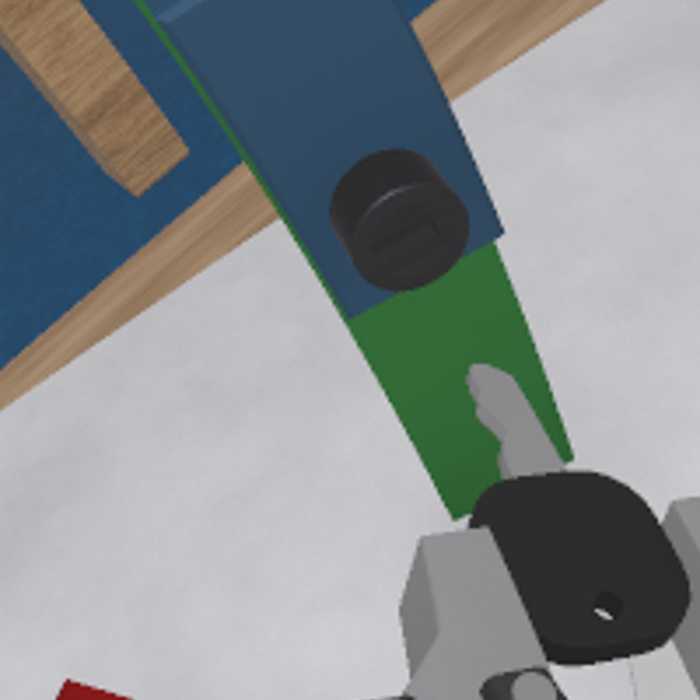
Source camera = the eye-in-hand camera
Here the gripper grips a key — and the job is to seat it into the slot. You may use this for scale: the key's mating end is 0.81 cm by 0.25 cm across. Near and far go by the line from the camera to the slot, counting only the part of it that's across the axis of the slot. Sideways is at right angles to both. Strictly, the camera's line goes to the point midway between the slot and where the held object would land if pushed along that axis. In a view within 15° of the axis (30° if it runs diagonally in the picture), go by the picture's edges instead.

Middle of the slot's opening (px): [412, 240]
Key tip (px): [476, 371]
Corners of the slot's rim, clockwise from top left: [386, 247], [432, 221], [438, 234], [392, 259]
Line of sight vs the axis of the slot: 41°
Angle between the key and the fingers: 0°
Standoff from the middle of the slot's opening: 30.4 mm
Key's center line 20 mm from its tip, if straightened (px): [535, 477]
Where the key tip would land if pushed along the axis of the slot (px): [399, 245]
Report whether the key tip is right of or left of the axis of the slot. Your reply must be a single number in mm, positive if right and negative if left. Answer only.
-2.2
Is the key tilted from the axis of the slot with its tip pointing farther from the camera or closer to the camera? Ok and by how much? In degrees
0°
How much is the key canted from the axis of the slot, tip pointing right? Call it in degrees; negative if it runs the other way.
0
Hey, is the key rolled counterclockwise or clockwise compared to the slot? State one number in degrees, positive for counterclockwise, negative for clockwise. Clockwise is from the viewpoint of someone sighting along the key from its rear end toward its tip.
-30
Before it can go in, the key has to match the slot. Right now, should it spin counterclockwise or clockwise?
counterclockwise
